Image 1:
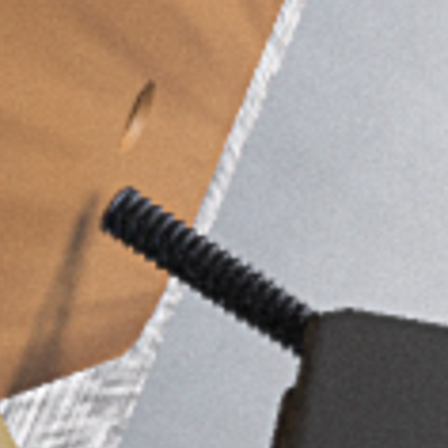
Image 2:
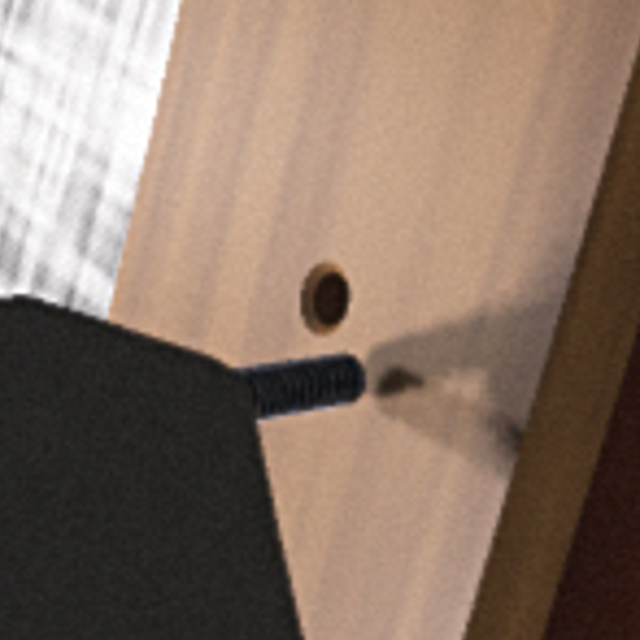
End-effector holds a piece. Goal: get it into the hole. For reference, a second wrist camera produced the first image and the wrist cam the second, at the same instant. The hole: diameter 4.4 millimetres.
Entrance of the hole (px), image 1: [138, 116]
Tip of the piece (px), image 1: [115, 207]
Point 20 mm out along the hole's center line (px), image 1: [387, 220]
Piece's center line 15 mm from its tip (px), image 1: [290, 323]
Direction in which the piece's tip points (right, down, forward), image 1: [-0.84, -0.55, 0.03]
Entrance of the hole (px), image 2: [324, 298]
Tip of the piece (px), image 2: [347, 378]
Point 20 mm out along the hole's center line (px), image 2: [105, 276]
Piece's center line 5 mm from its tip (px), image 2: [302, 385]
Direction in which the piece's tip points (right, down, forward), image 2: [0.75, -0.07, 0.66]
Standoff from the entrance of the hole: 1.8 mm
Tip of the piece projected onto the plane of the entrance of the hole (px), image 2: [365, 379]
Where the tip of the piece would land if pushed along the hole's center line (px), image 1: [90, 197]

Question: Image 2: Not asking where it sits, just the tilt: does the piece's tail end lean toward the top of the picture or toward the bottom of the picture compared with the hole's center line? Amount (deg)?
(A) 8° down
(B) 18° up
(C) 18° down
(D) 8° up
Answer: A

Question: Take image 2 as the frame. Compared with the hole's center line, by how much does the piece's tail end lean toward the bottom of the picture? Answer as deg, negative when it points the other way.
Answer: 8

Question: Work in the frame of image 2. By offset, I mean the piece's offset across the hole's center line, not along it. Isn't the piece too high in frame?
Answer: No

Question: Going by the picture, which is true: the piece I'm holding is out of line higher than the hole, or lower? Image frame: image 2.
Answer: lower

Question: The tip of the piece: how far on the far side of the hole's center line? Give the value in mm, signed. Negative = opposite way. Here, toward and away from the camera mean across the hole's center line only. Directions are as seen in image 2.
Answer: -5.4

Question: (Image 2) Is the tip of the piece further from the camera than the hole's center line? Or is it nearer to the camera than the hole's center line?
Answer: Nearer

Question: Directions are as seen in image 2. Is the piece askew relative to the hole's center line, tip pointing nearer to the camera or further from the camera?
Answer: Further

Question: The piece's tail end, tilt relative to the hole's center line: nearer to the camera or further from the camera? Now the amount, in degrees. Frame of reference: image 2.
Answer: Nearer, 9°
